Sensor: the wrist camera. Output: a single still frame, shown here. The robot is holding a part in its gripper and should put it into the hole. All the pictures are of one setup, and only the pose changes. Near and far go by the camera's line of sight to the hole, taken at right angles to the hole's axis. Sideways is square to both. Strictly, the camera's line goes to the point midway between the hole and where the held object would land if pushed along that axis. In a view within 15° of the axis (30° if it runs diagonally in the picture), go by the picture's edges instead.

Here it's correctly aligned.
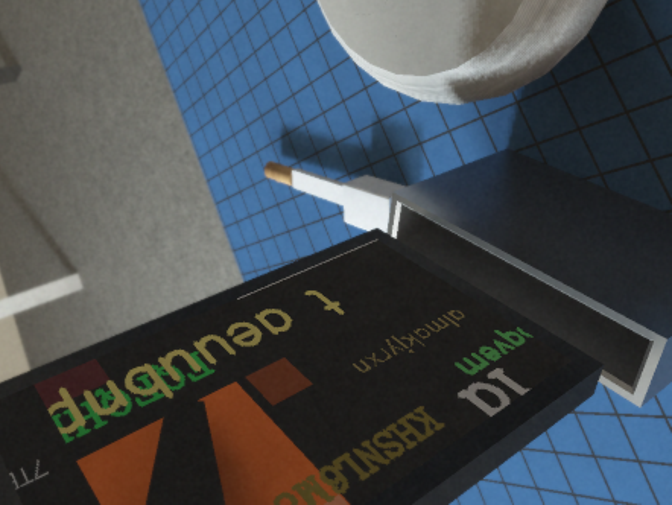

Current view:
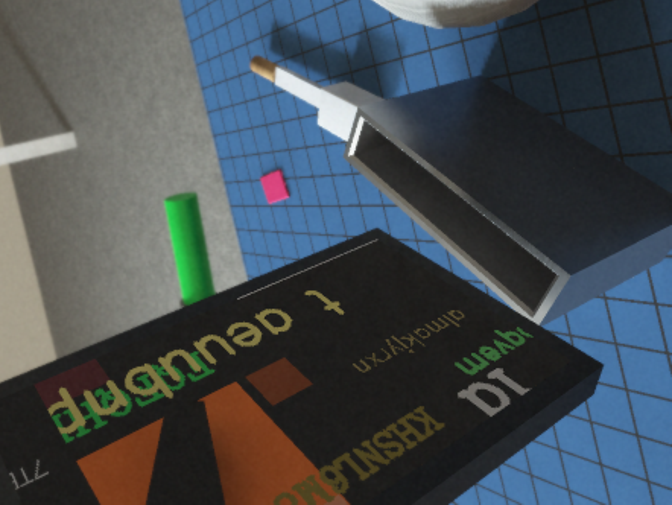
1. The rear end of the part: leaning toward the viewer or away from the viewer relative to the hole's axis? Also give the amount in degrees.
toward, 3°

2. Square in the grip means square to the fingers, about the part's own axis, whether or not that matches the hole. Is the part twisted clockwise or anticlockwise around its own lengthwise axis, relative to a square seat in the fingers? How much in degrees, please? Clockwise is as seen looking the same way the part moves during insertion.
0°

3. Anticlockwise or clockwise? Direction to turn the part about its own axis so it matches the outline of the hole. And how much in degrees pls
clockwise, 13°
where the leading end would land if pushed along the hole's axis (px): (498, 286)

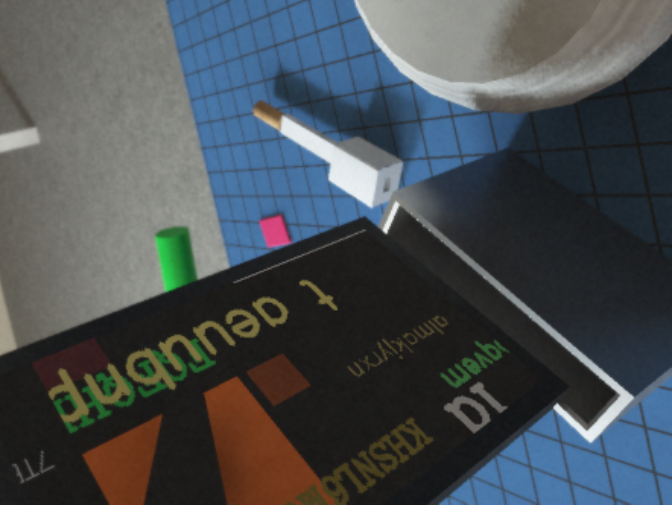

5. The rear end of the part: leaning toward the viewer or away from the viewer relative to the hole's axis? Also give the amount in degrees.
toward, 5°

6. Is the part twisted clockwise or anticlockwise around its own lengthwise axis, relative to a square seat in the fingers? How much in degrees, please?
clockwise, 13°

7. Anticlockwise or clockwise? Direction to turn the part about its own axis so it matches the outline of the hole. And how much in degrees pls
clockwise, 1°
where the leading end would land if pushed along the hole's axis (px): (475, 288)

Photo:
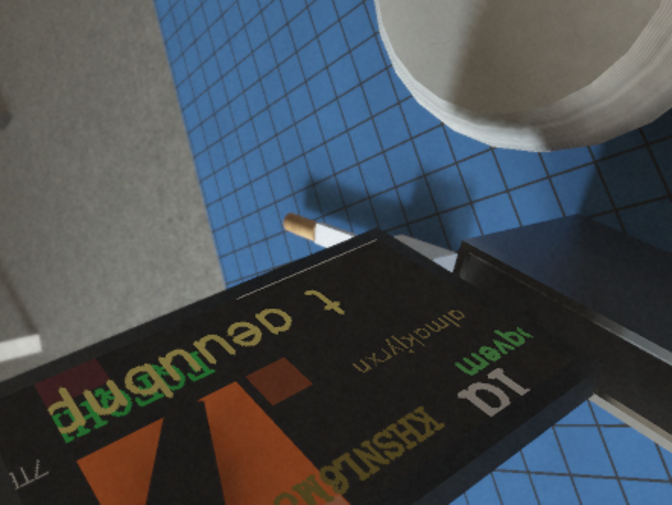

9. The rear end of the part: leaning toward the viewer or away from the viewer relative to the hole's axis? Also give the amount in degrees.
away, 6°

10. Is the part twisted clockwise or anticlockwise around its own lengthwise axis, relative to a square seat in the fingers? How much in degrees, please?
0°

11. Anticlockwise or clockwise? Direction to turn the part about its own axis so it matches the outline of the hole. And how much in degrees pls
anticlockwise, 2°
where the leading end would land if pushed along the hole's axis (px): (478, 297)

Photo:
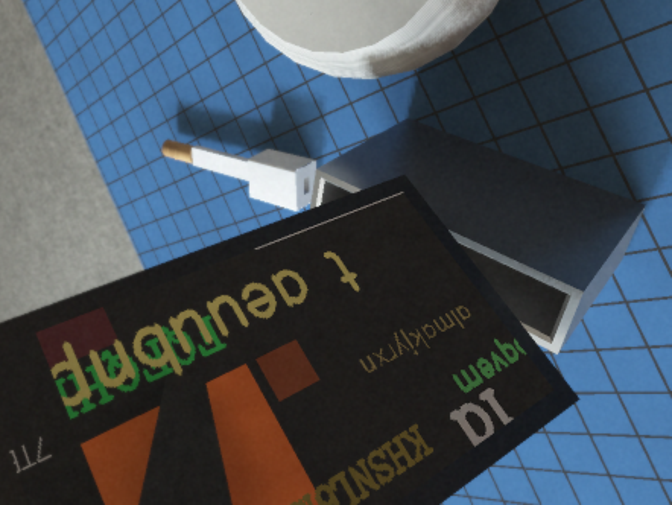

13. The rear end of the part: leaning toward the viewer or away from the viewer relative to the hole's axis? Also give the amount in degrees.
away, 6°

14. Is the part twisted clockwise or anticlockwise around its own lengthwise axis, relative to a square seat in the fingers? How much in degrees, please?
clockwise, 30°

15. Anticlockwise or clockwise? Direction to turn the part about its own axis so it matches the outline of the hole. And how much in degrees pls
anticlockwise, 27°
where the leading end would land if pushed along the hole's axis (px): (485, 273)

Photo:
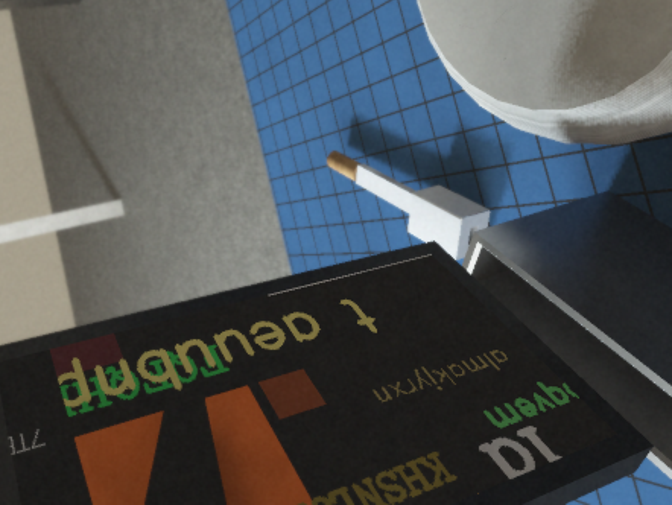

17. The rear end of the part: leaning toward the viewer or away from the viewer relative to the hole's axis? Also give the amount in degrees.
away, 2°

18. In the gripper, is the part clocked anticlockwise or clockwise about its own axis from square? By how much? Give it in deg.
clockwise, 7°

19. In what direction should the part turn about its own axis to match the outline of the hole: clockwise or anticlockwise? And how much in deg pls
0°
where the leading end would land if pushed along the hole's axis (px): (557, 324)

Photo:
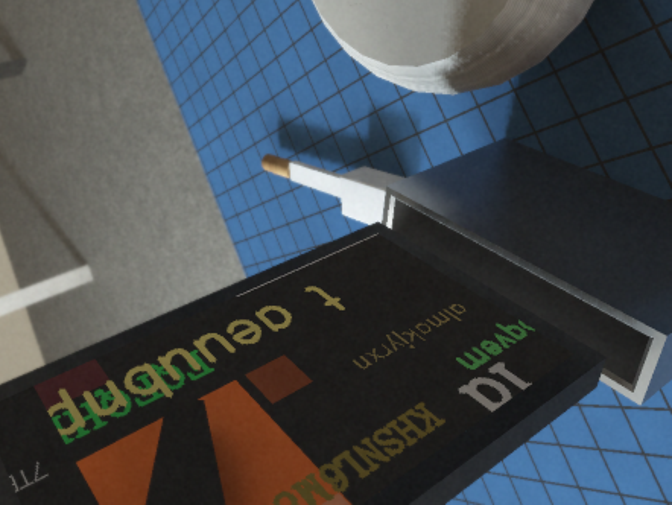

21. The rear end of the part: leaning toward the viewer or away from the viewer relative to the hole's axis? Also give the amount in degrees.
0°

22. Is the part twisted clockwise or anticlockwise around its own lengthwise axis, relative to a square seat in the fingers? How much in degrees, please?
0°

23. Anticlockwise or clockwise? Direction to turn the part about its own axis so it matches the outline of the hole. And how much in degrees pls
0°
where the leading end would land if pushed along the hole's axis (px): (490, 282)

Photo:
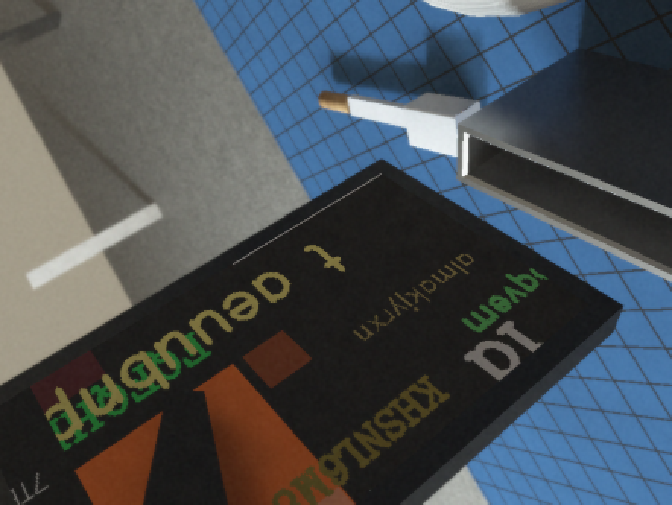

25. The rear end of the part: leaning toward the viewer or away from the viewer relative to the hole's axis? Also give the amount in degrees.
toward, 1°

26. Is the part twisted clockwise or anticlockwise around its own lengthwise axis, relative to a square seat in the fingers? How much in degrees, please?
clockwise, 6°

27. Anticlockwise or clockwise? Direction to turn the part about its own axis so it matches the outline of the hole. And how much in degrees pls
anticlockwise, 6°
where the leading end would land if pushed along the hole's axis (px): (551, 183)
